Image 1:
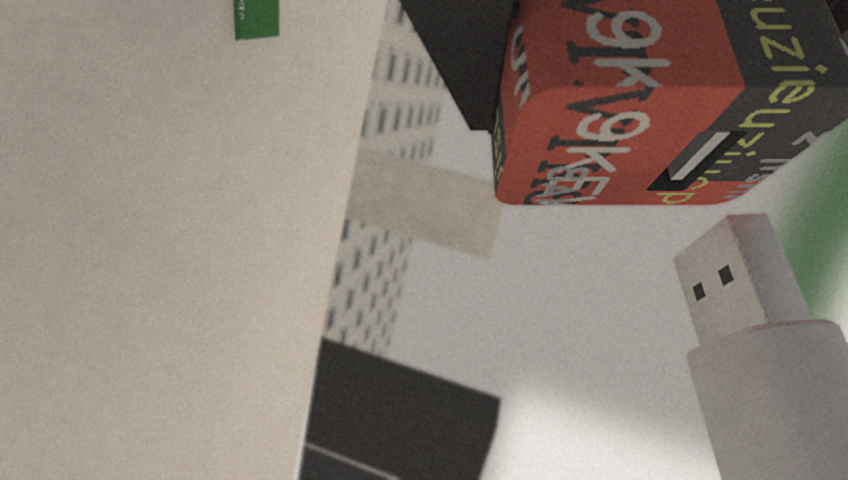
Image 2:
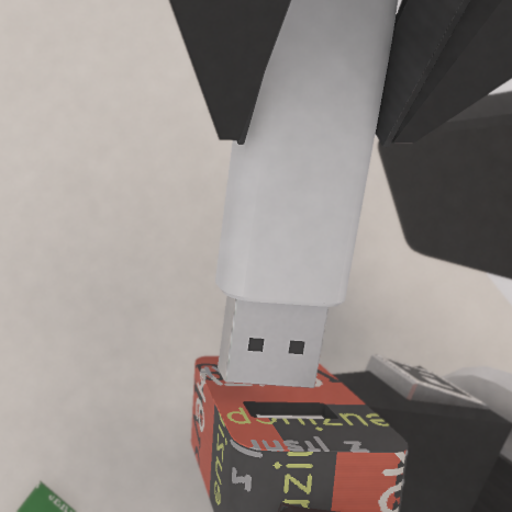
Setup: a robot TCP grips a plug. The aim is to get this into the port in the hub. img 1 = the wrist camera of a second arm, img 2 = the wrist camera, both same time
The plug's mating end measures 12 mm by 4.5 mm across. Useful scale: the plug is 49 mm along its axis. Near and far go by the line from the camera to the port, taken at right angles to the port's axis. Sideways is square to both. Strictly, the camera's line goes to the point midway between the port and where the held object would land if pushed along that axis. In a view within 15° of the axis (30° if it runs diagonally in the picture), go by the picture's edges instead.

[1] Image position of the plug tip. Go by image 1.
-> x=715, y=237
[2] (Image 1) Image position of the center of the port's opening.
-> x=691, y=164
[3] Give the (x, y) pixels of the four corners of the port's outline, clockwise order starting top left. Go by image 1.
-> x=700, y=130, x=750, y=130, x=684, y=190, x=644, y=190
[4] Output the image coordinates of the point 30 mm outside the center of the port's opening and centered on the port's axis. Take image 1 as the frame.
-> x=768, y=459
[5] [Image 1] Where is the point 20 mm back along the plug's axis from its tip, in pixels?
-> x=780, y=418
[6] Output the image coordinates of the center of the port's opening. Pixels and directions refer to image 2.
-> x=289, y=409
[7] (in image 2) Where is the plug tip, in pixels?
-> x=264, y=378
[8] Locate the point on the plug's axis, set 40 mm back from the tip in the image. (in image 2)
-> x=311, y=70
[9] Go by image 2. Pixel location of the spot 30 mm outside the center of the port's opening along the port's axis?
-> x=306, y=205
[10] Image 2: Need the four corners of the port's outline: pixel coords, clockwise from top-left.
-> x=241, y=401, x=324, y=402, x=339, y=419, x=251, y=417
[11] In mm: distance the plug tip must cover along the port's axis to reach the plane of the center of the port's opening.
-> 6.7 mm
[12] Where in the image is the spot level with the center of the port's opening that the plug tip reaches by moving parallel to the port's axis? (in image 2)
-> x=261, y=423
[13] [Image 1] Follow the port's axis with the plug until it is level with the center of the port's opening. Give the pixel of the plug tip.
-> x=701, y=187
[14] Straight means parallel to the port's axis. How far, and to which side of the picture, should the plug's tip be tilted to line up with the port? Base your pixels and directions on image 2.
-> 4° to the right
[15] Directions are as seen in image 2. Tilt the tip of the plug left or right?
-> Right
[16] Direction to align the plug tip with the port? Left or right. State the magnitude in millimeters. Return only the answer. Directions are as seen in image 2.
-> right, 3.5 mm
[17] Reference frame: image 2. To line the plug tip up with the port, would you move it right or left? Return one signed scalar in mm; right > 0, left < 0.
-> 3.5
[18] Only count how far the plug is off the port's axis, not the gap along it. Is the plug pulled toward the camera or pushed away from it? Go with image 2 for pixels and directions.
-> pulled
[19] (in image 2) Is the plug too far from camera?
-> No
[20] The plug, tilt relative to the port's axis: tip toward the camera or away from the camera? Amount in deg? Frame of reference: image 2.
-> away, 2 degrees
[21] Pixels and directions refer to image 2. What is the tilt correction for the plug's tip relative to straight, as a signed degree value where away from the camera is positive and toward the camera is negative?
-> -2°
